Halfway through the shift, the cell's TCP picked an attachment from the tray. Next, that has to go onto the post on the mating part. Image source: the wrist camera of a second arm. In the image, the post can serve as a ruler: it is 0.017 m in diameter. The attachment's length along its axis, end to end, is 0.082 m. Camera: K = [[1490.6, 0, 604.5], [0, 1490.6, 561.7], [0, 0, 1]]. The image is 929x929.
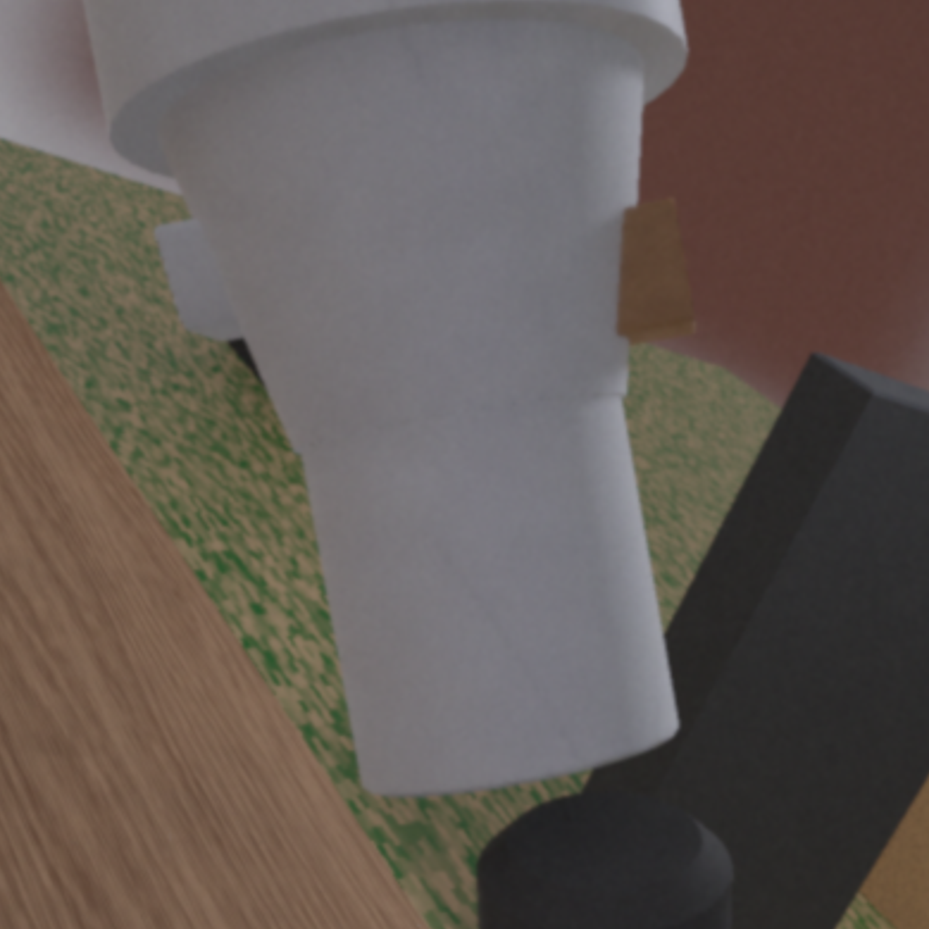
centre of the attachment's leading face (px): [521, 756]
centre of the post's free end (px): [604, 837]
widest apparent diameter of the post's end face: 196 px
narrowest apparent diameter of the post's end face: 98 px
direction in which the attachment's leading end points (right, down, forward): [0.17, 0.98, 0.04]
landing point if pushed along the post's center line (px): [523, 824]

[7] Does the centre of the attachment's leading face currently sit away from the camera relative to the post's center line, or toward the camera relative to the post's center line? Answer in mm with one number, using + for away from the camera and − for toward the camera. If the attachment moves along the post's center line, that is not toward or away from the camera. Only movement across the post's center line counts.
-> 2.0

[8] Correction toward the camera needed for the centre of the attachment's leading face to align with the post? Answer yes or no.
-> yes

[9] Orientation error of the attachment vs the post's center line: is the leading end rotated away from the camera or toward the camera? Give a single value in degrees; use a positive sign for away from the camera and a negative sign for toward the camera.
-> -17
